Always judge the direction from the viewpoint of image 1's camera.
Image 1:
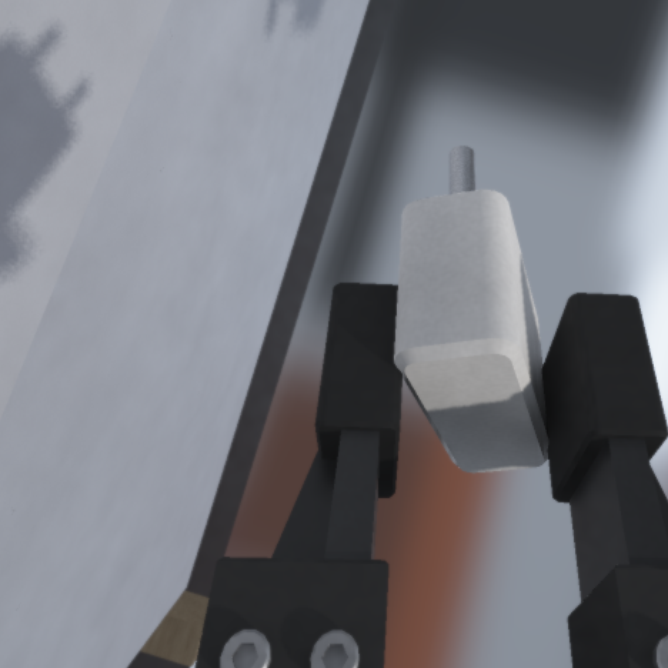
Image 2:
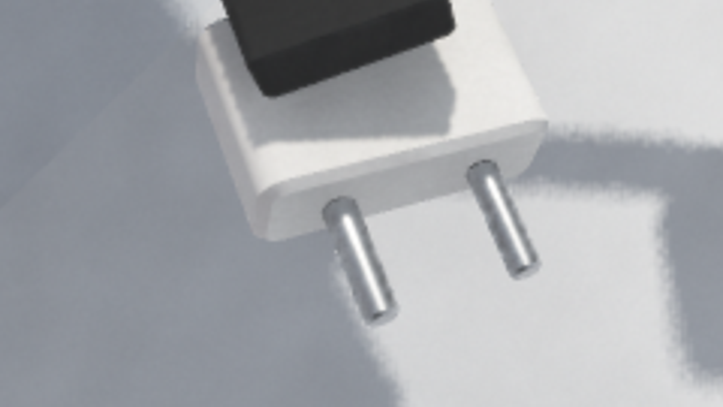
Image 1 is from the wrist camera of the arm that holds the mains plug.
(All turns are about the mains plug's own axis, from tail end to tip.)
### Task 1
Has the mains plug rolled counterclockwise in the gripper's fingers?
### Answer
yes

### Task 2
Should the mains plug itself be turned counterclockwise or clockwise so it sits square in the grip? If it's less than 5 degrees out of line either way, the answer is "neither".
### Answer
clockwise
